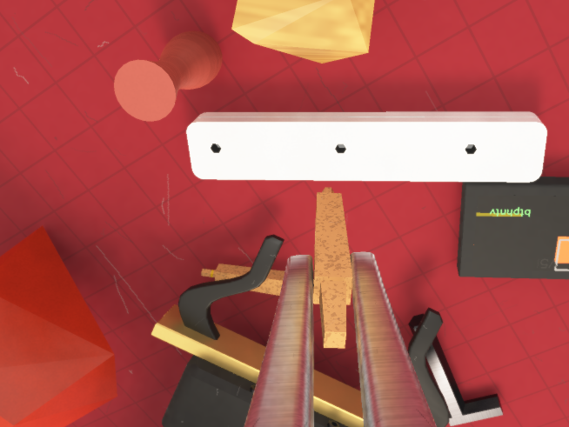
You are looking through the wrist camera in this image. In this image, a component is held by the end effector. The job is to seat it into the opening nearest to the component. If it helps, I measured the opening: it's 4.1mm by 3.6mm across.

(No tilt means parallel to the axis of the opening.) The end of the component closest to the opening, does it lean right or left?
It leans left.

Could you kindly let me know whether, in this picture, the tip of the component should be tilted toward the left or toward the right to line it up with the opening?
The tip should be tilted toward the right.

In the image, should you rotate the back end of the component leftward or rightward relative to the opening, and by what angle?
Leftward, 8°

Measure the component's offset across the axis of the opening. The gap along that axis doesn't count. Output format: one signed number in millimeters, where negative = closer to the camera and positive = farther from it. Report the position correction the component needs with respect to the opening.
3

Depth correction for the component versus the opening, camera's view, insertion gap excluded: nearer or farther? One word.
farther
